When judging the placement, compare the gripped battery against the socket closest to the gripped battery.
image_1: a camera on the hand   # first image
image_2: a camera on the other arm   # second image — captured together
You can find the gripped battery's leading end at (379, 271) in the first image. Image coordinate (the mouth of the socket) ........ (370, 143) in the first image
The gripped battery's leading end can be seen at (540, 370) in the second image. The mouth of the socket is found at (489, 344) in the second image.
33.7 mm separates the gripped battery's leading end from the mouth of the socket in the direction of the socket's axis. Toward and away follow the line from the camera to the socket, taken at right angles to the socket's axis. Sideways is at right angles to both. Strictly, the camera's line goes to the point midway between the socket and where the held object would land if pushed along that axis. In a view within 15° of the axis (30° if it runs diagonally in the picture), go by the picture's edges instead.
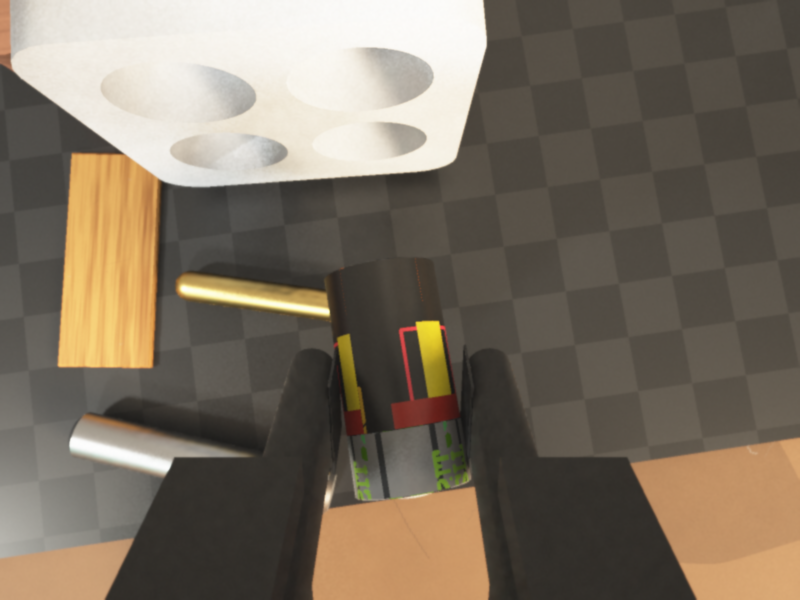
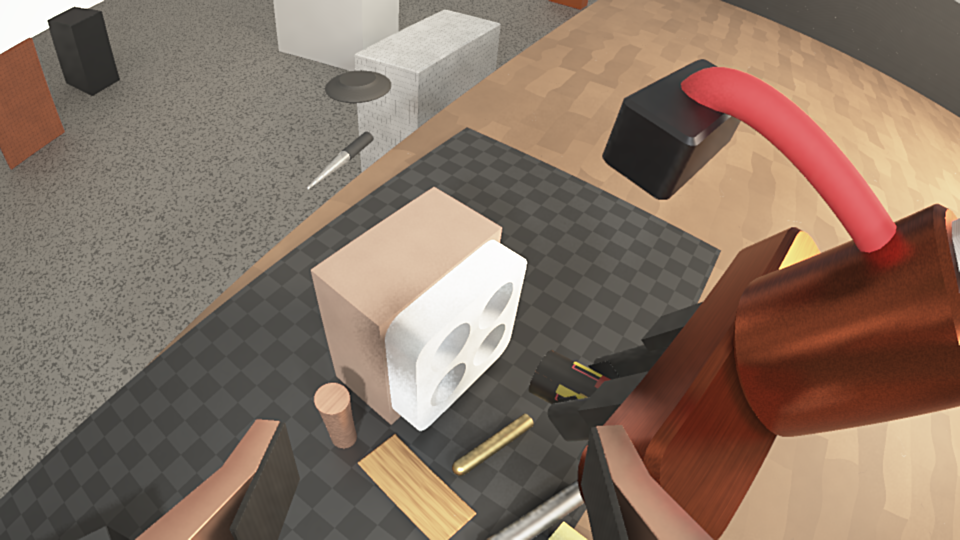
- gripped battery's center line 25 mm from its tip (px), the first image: (395, 376)
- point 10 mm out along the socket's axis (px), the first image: (372, 181)
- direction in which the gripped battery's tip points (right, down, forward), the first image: [-0.16, -0.97, 0.17]
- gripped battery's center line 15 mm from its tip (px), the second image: (564, 383)
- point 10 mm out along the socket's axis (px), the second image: (503, 354)
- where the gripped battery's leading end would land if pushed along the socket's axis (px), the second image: (491, 336)
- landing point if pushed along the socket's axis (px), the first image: (369, 132)

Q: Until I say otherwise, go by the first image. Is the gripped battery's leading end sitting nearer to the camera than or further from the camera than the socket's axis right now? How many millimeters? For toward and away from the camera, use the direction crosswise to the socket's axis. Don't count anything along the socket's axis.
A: 8 mm nearer

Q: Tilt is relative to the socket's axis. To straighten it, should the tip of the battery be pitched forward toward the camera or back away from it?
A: The tip should be pitched forward toward the camera.

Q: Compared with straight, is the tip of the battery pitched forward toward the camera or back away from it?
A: The tip is pitched back away from the camera.
